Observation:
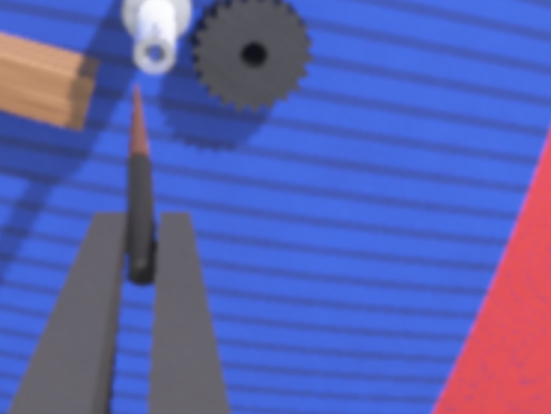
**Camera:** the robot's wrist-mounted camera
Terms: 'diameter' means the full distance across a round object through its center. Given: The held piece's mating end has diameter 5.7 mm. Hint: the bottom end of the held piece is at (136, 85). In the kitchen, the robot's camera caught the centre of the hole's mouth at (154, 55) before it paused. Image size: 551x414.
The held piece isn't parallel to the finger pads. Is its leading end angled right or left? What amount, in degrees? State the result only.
3.6° left
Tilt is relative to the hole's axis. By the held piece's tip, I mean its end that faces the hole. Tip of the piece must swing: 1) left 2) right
2
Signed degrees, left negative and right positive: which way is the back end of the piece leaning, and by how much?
+2.6°
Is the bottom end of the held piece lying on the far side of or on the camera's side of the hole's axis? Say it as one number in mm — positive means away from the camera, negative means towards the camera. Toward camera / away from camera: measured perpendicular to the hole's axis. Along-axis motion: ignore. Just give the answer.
+3.7
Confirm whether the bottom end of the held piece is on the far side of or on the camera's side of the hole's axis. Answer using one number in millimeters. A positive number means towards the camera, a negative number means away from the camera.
-3.7
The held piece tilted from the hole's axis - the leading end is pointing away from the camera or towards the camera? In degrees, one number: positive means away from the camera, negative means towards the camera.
-0.7
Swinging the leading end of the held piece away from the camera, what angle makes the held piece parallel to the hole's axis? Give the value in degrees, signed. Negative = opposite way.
+0.7
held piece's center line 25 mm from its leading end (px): (137, 117)
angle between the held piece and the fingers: 3.8°
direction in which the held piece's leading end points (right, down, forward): [-0.06, -0.30, 0.95]
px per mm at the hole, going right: 3.0
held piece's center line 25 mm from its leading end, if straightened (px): (133, 116)
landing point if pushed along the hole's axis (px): (138, 64)
